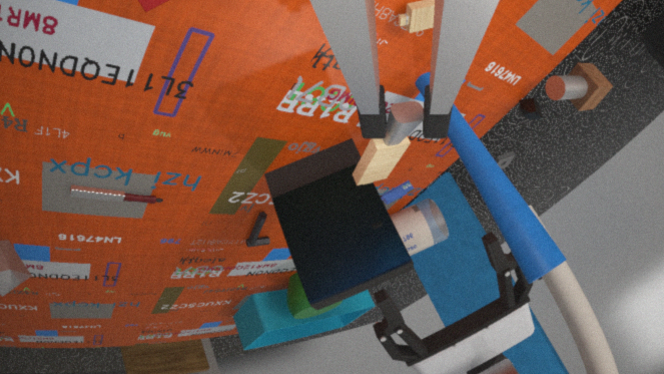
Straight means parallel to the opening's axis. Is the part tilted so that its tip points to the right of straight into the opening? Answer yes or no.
no
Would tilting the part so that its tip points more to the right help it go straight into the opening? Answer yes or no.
yes
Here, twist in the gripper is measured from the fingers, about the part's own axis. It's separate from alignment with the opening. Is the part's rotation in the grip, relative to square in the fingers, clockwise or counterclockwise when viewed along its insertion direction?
Counterclockwise
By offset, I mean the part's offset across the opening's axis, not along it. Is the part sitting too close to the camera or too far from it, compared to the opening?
Too far
